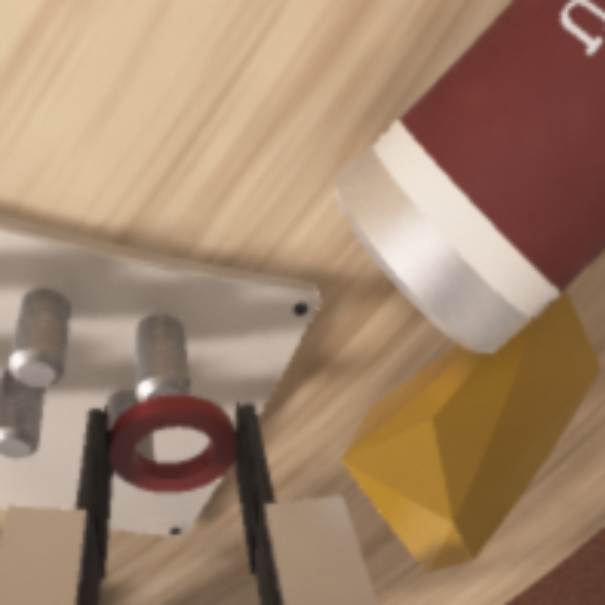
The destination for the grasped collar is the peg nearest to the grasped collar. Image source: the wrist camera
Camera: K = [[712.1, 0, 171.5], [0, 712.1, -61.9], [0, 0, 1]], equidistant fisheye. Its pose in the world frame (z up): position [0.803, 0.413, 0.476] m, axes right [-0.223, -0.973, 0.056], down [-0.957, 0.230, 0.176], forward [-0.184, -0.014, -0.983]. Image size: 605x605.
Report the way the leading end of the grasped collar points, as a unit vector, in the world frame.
[-0.08, 0.06, -0.99]
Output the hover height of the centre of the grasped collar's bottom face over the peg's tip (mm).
12
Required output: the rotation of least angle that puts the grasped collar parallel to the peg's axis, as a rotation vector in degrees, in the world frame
[-3, -5, 0]
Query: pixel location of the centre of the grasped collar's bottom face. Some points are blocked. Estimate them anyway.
(171, 437)
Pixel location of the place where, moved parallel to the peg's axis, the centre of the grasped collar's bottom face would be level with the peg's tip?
(169, 401)
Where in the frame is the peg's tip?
(164, 399)
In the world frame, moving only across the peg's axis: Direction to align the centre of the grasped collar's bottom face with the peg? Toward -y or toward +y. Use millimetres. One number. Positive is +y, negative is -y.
+1
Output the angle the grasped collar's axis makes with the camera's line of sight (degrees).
45.0
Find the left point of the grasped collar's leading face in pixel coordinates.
(109, 441)
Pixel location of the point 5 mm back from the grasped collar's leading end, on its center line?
(174, 452)
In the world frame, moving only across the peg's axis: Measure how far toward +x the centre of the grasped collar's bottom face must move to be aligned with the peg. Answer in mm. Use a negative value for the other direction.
+1
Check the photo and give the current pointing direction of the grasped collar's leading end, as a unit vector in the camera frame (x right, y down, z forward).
[-0.09, -0.08, 0.99]
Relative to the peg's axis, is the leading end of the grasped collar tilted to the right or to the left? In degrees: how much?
2.3° left
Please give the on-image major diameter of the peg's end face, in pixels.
38
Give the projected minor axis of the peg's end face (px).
24
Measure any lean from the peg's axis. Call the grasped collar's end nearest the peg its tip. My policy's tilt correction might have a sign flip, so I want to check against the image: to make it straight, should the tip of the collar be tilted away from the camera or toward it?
The tip should be tilted toward the camera.
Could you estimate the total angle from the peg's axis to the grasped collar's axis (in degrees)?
5.8
